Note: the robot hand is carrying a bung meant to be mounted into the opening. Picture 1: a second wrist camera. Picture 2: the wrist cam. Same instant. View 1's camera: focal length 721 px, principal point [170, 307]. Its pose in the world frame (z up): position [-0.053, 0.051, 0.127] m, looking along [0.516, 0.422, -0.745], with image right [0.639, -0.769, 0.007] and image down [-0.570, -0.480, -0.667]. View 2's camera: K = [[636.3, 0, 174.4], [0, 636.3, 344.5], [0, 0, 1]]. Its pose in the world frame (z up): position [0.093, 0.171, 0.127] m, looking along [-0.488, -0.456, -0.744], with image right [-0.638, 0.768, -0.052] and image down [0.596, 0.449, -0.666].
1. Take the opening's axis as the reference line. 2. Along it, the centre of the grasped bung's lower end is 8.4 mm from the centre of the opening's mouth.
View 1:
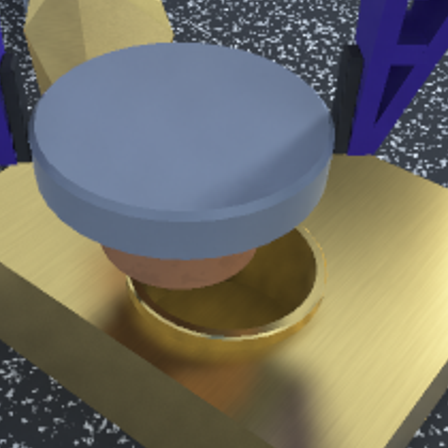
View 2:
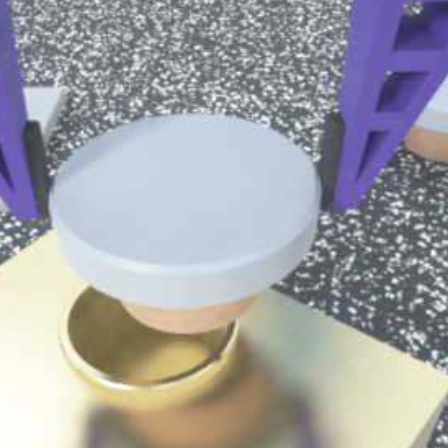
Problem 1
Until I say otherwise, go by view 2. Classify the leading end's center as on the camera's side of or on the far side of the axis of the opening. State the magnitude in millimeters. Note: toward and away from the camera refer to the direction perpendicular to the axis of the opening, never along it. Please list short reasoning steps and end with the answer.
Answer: View 2: leading end at [188, 281], opening at [147, 317]
View 1: leading end at [179, 231], opening at [225, 260]
Let g be the gap along the axis, d the offset away from view 2's camera, and s the offset to the right in view 2
s ≈ 8.9 mm
In view 2 it looks 6.1 mm out along the axis: 0.7 g + 0.71 d - 0.03 s = 6.1
In view 1 it looks 4.5 mm out along the axis: 0.72 g - 0.69 d - 0.13 s = 4.5
Solving: g = 8.5 mm, d = 0.6 mm
So: far side, 0.6 mm
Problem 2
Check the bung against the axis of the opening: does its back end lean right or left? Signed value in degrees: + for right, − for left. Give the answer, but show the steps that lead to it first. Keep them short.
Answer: Leading end at [188, 281]
20 mm back along its center line: [184, 197]
If it were straight, that would be at [184, 197]
The difference has a component of 0.0 px left
At about 5.69 px/mm, that's 0.0 / 5.69 = 0.0 mm
Its back end leans asin(0.0 / 20) = 0° that way
So: 0
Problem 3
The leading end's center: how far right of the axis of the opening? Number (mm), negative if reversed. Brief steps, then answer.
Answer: Leading end at [188, 281], opening at [147, 317]
Gap along the axis ≈ 8.4 mm
Pushed straight in, it lands at [189, 311]
Its miss has a component of 42.7 px right
Scale that way ≈ 4.79 px/mm
Offset = 42.7 / 4.79 = 8.9 mm
So: +8.9
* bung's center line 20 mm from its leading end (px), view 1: [181, 135]
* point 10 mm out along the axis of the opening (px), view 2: [143, 281]
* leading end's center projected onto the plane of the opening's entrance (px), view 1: [178, 265]
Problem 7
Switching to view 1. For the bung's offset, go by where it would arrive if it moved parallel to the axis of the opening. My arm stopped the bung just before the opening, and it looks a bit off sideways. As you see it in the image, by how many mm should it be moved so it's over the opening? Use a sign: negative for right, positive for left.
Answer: -8.8 mm
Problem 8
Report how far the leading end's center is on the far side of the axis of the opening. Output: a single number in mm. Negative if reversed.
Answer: -1.8
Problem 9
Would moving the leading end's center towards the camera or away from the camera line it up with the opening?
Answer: away
